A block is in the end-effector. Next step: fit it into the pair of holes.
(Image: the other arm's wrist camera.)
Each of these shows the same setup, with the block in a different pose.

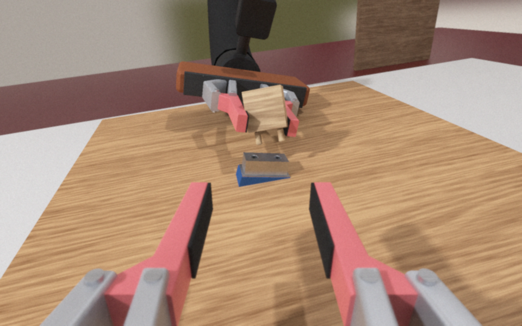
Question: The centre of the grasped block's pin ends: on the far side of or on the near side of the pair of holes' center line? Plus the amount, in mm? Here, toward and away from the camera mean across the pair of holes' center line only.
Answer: Far side, 10 mm
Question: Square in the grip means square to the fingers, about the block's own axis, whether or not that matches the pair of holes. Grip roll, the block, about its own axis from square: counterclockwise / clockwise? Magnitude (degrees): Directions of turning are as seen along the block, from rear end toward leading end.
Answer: Clockwise, 28°
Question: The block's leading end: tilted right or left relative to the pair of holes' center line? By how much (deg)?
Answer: Right, 17°
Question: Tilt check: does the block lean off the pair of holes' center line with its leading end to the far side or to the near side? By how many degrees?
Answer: Near side, 19°
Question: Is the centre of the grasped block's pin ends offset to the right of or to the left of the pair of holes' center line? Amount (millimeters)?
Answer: Right, 2 mm
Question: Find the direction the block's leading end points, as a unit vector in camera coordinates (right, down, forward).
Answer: [0.16, 0.98, 0.12]

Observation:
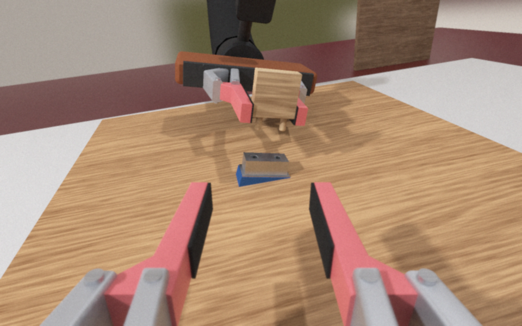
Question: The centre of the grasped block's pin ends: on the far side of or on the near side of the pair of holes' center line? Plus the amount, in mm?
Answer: 0 mm
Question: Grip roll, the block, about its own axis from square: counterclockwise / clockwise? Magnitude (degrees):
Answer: 0°
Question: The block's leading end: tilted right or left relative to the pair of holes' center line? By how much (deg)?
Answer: 0°
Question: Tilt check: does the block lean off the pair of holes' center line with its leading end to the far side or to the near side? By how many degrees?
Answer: 0°
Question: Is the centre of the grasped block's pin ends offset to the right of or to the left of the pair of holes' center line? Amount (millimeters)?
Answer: 0 mm
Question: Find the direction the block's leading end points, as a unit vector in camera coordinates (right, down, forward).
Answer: [-0.12, 0.89, 0.44]

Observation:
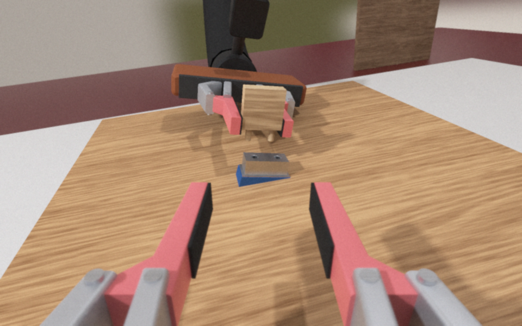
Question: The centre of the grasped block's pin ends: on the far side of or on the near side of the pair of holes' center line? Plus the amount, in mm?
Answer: Far side, 11 mm
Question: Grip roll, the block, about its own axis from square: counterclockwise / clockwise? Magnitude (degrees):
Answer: 0°
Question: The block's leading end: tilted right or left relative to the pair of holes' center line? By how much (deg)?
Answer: Right, 1°
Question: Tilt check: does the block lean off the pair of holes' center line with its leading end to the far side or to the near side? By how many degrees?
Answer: 0°
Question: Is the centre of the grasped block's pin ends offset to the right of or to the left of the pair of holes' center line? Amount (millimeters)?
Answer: Left, 7 mm
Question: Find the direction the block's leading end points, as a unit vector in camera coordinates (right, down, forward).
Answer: [-0.10, 0.89, 0.45]

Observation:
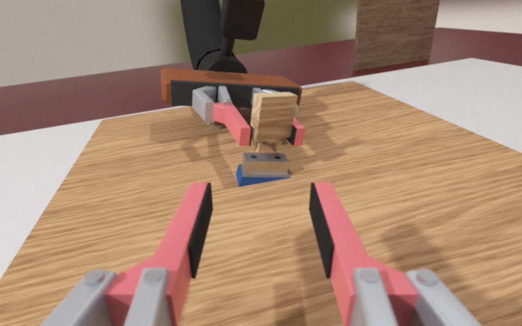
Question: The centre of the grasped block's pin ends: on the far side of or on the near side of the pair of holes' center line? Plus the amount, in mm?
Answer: Near side, 4 mm
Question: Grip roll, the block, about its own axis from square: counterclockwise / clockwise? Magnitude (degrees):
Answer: Counterclockwise, 16°
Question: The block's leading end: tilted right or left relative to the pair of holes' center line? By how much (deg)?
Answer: 0°
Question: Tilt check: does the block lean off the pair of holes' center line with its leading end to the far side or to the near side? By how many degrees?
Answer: 0°
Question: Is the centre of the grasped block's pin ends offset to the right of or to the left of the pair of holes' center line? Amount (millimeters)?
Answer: Right, 1 mm
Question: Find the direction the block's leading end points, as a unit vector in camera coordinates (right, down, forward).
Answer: [-0.12, 0.89, 0.44]

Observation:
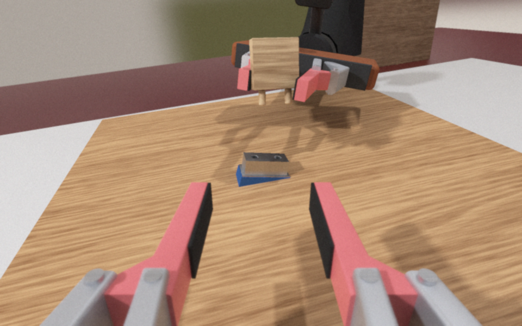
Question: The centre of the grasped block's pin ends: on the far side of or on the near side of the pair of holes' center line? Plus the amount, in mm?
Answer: Near side, 6 mm
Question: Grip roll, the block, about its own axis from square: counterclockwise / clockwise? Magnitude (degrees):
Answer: Counterclockwise, 28°
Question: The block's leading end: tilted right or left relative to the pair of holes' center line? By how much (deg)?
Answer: Right, 10°
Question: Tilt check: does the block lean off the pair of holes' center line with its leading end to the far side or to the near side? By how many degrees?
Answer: Near side, 9°
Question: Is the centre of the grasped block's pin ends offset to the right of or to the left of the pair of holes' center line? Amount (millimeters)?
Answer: Right, 1 mm
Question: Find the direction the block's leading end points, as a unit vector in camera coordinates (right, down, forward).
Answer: [0.04, 0.96, 0.28]

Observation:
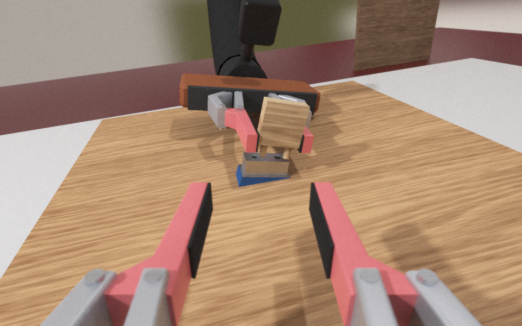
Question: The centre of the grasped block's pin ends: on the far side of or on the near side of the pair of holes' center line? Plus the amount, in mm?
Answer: Near side, 8 mm
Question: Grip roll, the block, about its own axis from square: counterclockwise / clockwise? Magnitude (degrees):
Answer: 0°
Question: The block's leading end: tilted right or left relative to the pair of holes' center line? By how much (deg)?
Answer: Left, 4°
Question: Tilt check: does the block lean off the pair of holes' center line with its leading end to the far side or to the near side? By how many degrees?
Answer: Near side, 1°
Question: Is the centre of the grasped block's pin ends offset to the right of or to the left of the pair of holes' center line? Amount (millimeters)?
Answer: Right, 6 mm
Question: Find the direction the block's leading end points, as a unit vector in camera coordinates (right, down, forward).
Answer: [-0.20, 0.88, 0.42]

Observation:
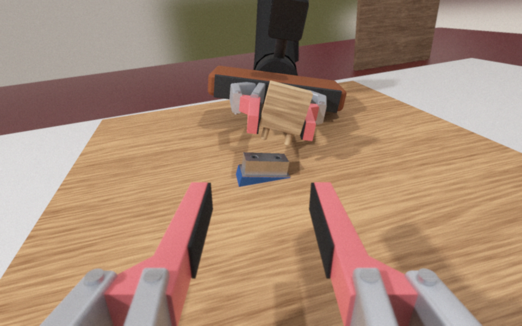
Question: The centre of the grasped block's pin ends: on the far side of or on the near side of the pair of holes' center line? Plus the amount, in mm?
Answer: Far side, 2 mm
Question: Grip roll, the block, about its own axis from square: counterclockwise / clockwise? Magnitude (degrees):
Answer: 0°
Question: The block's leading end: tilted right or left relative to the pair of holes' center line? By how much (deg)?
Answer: Left, 7°
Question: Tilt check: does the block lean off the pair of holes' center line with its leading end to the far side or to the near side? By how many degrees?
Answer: Near side, 3°
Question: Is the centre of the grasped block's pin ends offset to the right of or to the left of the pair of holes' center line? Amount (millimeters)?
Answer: Right, 5 mm
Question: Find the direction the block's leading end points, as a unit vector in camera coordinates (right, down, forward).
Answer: [-0.24, 0.88, 0.40]

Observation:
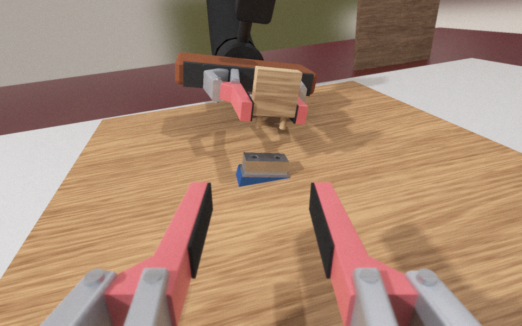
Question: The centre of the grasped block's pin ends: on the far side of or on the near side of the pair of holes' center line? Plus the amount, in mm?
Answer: 0 mm
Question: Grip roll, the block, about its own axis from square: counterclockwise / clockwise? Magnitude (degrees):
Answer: 0°
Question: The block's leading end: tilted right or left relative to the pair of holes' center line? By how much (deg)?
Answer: 0°
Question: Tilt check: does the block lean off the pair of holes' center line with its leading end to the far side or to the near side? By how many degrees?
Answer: 0°
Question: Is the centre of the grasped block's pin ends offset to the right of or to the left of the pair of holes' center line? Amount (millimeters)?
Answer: 0 mm
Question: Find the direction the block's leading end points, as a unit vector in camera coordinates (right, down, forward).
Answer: [-0.12, 0.89, 0.44]
